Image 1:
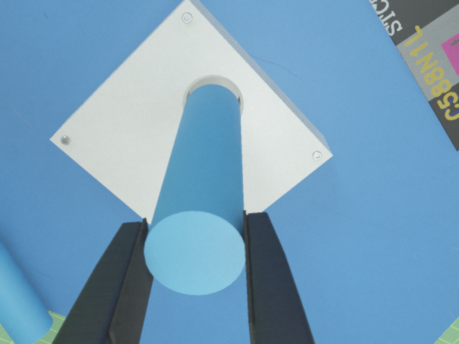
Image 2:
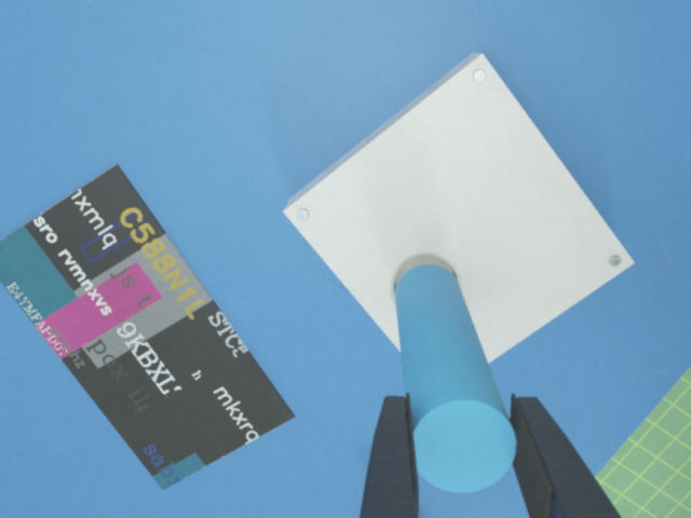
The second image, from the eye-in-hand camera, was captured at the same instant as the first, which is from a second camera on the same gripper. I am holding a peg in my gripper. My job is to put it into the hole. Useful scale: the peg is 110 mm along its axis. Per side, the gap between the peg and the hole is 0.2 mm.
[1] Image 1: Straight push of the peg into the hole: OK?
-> Yes. It's lined up and straight, so slide it straight in.
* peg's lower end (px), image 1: [212, 111]
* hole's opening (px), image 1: [213, 105]
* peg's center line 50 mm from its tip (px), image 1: [206, 157]
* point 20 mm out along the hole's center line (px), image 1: [211, 119]
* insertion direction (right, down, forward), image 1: [0.00, -0.44, 0.90]
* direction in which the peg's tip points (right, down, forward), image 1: [0.01, -0.44, 0.90]
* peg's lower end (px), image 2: [427, 295]
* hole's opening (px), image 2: [426, 287]
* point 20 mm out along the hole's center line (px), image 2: [429, 305]
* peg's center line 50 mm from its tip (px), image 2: [440, 348]
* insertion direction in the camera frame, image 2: [0.04, -0.29, 0.96]
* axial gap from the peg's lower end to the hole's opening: 9 mm
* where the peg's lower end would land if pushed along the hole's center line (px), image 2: [426, 287]
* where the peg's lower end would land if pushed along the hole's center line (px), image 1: [213, 104]
